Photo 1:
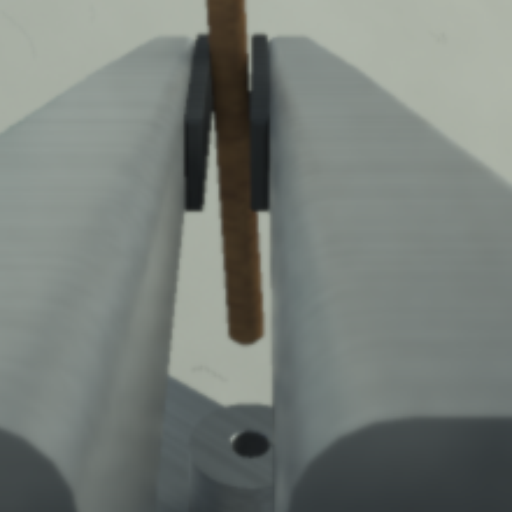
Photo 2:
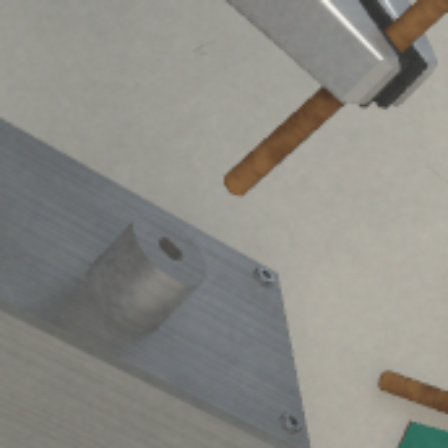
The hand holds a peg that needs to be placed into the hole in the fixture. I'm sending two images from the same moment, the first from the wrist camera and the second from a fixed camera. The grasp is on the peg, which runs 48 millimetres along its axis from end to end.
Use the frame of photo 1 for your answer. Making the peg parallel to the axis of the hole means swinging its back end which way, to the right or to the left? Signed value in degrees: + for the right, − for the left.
+5
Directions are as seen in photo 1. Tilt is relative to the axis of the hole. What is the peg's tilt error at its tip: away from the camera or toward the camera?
The tip is off by 2° toward the camera.
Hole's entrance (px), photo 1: [250, 443]
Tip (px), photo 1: [246, 338]
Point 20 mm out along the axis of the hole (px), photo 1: [254, 292]
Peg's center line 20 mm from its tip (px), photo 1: [236, 176]
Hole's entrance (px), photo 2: [170, 248]
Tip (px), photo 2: [230, 188]
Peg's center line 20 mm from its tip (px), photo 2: [324, 103]
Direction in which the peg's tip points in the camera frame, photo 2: [-0.71, 0.59, 0.38]
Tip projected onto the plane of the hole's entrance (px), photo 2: [173, 248]
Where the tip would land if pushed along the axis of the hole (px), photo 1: [244, 444]
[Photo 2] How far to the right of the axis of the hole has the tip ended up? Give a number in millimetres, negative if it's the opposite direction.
0
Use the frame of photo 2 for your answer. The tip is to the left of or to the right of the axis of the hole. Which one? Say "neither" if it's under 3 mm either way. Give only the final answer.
neither
